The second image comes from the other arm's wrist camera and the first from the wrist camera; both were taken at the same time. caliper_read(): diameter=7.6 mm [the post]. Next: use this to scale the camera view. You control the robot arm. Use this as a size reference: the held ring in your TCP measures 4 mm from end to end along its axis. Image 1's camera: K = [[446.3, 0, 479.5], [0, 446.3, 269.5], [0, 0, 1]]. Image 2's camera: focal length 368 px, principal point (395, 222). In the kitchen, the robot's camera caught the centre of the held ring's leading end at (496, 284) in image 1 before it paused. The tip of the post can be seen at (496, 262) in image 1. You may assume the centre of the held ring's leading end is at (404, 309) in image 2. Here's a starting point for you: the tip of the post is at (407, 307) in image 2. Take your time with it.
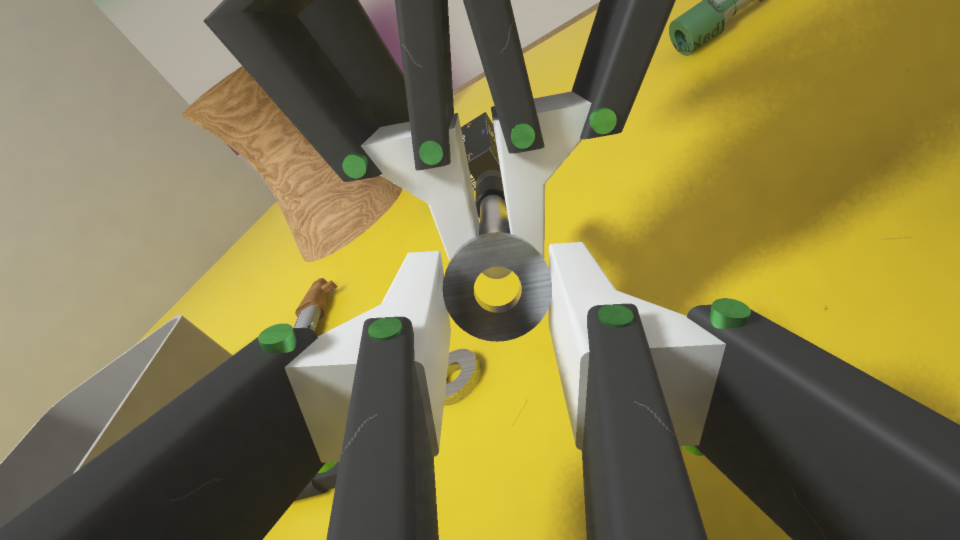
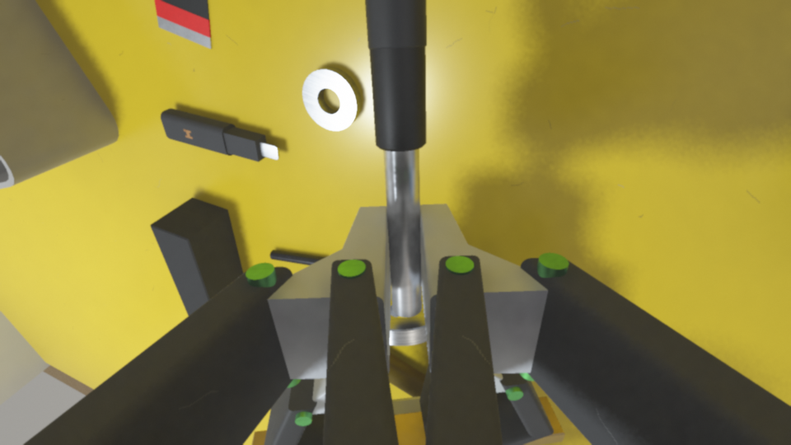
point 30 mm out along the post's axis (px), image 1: (501, 342)
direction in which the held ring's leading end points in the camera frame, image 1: [-0.01, -0.22, 0.98]
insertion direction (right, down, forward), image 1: [0.01, -0.39, 0.92]
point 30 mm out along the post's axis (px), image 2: (410, 390)
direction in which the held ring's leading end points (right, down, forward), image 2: [-0.09, -0.96, -0.26]
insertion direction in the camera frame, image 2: [-0.04, -0.90, -0.43]
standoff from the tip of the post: 3.2 mm
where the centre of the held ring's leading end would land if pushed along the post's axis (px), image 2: (404, 299)
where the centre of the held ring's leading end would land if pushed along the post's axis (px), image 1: (496, 277)

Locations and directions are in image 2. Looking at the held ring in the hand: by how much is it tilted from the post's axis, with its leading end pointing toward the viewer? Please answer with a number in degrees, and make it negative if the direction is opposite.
-10

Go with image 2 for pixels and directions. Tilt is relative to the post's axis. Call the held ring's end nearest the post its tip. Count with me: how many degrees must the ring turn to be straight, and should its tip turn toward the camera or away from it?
10 degrees, toward the camera.

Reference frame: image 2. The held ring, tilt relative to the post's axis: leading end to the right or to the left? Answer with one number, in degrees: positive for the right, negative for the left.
-3

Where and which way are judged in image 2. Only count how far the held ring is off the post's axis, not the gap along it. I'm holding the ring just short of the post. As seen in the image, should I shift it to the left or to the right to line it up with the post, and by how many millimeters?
To the right, 0.6 mm

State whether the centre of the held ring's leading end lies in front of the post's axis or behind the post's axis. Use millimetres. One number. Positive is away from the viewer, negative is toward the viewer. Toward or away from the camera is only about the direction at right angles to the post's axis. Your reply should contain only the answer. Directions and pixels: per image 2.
+3.4

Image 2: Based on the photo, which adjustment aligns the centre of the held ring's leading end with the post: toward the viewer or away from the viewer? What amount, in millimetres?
3.4 mm toward

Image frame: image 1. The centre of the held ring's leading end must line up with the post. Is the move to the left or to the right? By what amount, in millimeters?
0.3 mm right
